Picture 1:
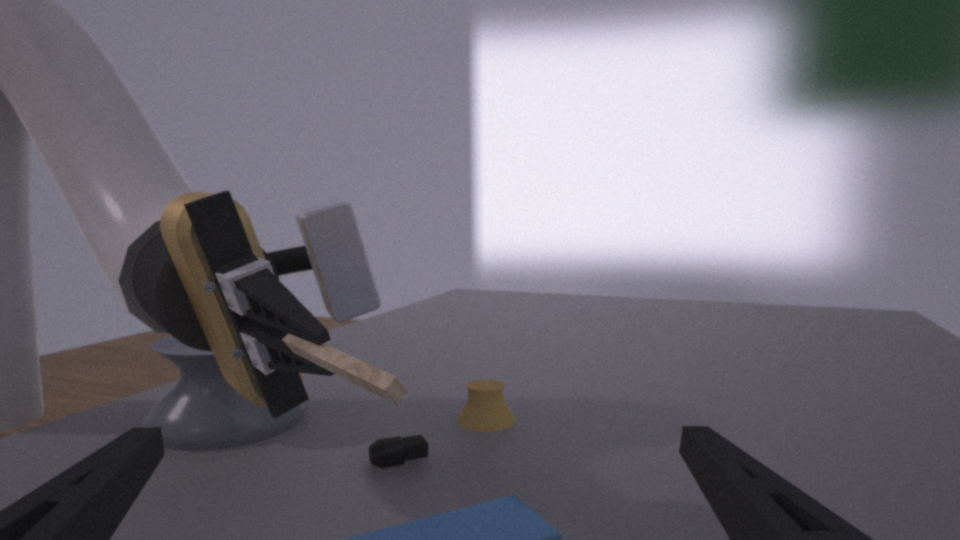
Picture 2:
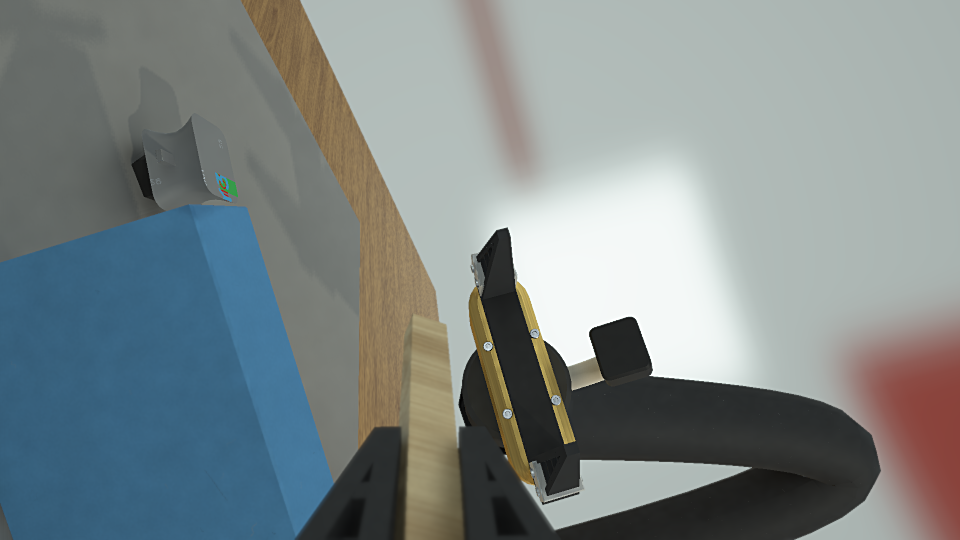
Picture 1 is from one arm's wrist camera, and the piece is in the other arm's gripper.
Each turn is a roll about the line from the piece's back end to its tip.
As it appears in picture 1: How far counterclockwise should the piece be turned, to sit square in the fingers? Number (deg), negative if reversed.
-19.6

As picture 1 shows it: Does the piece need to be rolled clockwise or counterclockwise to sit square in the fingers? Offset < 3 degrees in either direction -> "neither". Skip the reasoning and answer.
clockwise

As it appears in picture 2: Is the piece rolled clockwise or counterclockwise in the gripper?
clockwise

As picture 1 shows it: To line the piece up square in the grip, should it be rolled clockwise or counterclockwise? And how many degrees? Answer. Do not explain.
clockwise, 19.6 degrees

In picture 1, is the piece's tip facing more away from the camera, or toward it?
toward
